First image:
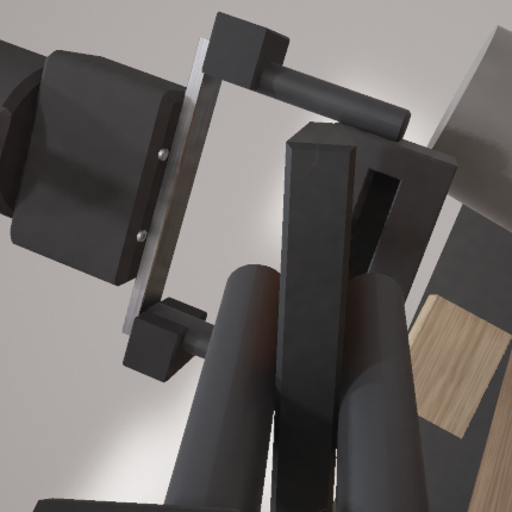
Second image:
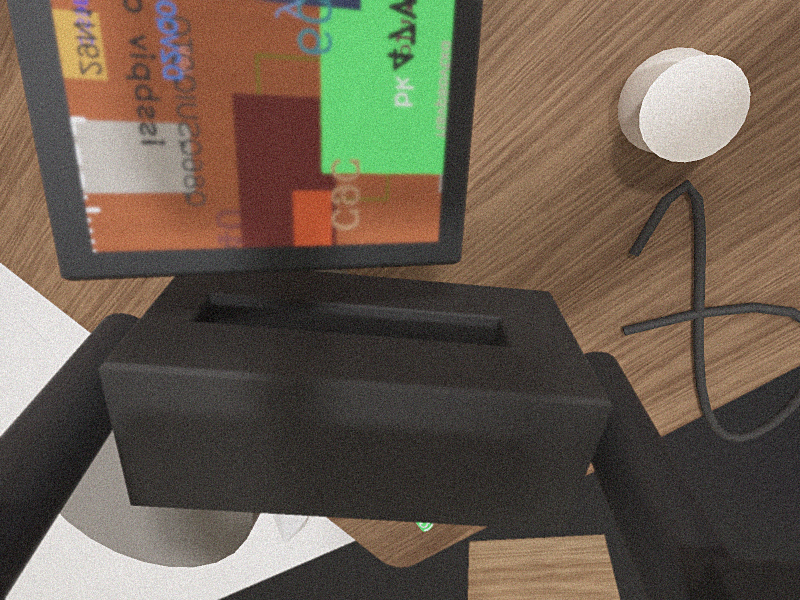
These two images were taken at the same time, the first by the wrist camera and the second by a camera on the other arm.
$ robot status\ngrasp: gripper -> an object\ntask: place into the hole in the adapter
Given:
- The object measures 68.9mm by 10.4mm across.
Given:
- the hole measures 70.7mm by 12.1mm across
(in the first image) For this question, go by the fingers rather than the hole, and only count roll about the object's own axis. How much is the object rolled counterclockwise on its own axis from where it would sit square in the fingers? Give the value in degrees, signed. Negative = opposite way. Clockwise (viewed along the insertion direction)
+1.2

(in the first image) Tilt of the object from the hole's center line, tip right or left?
Left

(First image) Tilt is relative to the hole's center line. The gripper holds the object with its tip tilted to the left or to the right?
The tip is tilted to the left.

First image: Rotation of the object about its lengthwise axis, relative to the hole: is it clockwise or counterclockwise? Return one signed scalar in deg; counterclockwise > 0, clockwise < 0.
+15.3

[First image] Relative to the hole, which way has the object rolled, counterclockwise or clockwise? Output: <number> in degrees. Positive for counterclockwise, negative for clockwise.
+15.3

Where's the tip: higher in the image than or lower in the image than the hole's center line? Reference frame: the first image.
Higher
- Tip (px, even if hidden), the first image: (320, 224)
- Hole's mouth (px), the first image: (353, 262)
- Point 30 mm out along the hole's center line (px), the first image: (341, 285)
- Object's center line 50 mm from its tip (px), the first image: (317, 261)
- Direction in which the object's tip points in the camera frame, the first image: [-0.03, -0.20, 0.98]
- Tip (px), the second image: (280, 265)
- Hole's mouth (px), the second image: (355, 318)
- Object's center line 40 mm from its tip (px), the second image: (270, 26)
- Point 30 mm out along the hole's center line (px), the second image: (364, 194)
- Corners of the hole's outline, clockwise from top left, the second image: (209, 293), (500, 317), (509, 345), (192, 320)
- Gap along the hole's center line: 19.4 mm
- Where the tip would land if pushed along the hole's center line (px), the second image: (281, 349)
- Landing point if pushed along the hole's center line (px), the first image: (329, 214)
